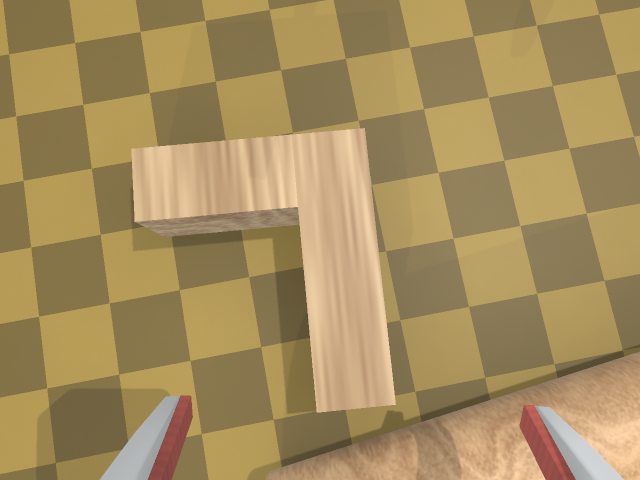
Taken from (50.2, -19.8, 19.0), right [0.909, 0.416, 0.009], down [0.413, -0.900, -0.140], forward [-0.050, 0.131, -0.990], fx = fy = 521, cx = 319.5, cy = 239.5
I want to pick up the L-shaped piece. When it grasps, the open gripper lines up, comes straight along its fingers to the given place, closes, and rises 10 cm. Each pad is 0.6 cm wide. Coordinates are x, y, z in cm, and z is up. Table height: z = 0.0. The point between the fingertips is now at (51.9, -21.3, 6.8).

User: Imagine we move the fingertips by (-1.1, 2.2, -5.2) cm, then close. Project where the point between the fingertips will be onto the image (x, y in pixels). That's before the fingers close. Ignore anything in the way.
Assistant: (341, 305)

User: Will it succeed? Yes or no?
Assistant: Yes

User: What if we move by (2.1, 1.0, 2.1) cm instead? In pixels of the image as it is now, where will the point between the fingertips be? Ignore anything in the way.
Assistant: (491, 430)

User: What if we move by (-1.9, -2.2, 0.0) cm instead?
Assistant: (239, 465)

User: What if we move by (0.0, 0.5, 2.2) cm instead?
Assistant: (377, 406)
